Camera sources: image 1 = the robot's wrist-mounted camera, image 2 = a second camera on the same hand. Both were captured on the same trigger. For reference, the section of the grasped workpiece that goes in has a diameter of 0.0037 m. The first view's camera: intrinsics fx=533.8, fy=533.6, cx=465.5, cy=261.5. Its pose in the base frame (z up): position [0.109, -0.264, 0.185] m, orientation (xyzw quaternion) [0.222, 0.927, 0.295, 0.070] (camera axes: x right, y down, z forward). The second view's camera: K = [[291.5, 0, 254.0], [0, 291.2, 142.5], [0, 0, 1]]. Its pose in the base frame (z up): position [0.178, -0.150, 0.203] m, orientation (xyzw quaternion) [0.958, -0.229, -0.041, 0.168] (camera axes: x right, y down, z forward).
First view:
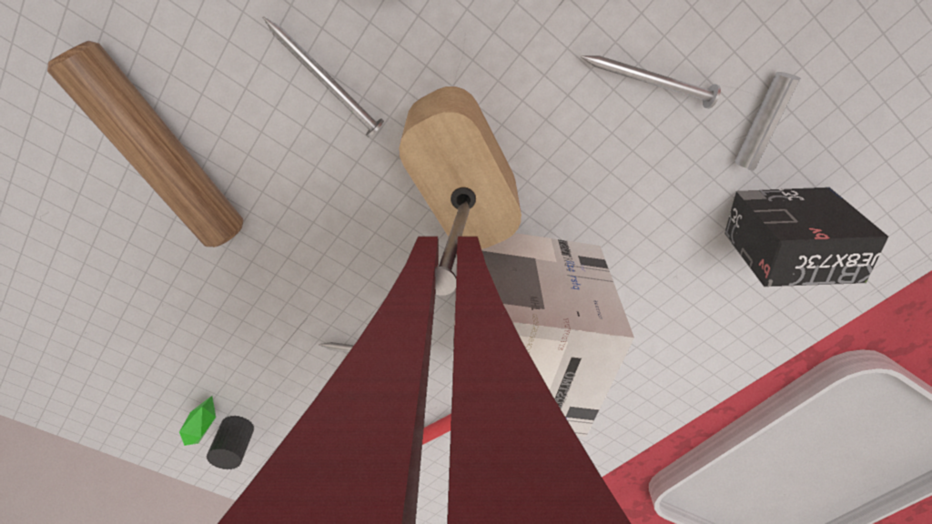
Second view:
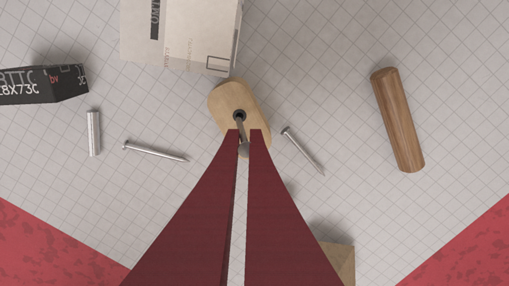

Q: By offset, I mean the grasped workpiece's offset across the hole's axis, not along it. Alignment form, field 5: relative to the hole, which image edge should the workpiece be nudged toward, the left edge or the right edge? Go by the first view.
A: Left edge

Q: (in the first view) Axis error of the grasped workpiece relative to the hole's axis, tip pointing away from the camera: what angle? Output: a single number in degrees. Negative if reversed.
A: 4

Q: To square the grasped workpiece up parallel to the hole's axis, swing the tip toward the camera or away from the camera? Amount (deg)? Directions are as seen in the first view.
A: 4 deg toward
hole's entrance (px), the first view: (463, 200)
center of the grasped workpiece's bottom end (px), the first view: (466, 202)
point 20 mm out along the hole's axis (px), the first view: (463, 231)
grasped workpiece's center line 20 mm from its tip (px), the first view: (457, 230)
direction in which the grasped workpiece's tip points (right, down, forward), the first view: [0.14, -0.52, 0.84]
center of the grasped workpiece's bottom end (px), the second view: (237, 117)
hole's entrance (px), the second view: (239, 116)
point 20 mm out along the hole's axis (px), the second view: (237, 125)
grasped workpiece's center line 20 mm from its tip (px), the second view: (240, 128)
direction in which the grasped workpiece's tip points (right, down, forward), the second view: [-0.14, -0.40, 0.91]
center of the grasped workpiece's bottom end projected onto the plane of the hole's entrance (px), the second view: (237, 116)
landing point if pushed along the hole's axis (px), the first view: (466, 199)

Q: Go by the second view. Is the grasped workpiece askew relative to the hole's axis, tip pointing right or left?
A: left

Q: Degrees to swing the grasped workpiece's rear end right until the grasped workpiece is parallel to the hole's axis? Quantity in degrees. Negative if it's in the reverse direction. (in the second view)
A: -8
